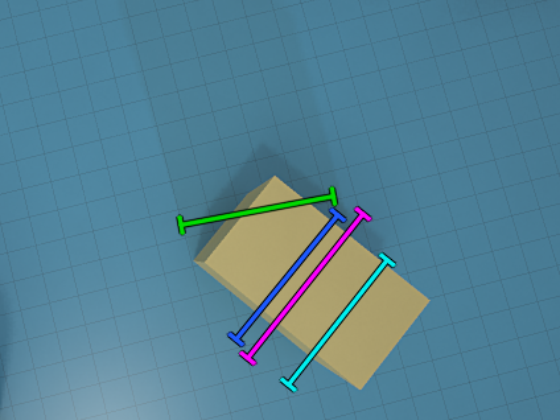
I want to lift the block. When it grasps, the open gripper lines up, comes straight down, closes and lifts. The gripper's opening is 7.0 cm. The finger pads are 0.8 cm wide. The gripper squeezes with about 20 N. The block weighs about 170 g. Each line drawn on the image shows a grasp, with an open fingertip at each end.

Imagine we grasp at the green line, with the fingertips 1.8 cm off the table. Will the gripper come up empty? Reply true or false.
true
